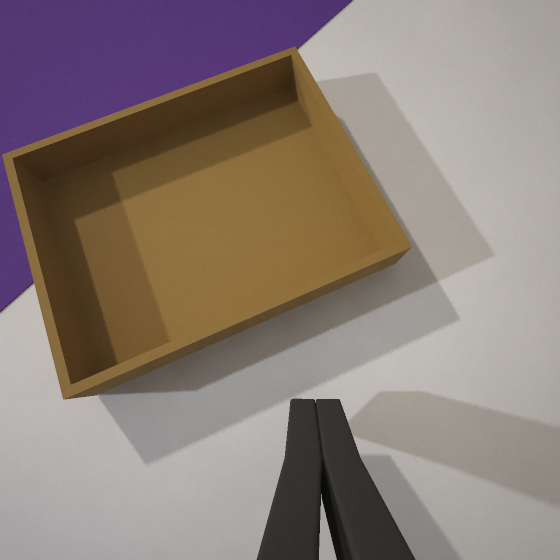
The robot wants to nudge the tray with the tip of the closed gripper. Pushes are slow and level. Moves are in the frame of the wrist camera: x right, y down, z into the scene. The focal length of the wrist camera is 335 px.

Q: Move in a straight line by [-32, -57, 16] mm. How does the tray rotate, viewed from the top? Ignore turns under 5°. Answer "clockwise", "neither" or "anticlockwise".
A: neither

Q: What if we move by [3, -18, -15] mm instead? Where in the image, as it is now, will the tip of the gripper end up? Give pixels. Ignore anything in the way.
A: [328, 385]
